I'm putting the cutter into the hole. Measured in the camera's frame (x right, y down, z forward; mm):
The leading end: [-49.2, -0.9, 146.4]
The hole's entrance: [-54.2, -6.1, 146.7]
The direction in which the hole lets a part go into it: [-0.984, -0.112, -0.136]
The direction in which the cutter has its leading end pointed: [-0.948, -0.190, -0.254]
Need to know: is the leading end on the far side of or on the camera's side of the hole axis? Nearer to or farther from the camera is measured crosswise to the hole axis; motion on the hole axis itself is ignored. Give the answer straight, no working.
camera's side
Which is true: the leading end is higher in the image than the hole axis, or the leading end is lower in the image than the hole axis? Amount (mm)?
5 mm lower
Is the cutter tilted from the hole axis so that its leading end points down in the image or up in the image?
up
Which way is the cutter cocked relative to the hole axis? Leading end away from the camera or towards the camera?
towards
